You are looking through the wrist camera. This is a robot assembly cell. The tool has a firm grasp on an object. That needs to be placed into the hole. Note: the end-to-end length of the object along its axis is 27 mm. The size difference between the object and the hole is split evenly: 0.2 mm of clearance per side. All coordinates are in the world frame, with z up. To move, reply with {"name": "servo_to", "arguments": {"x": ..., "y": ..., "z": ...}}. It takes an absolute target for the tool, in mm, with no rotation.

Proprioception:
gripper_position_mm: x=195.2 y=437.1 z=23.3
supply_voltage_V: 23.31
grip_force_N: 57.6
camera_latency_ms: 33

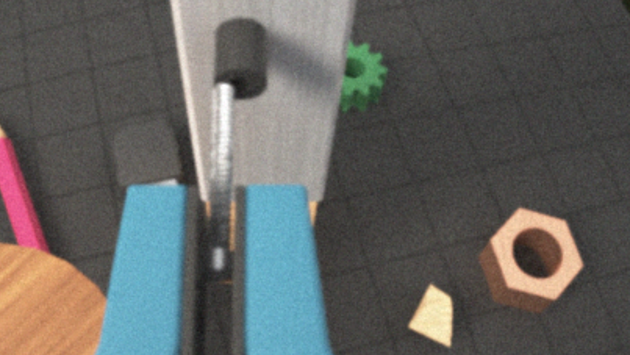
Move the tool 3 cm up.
{"name": "servo_to", "arguments": {"x": 195.2, "y": 437.1, "z": 53.3}}
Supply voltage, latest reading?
23.31 V
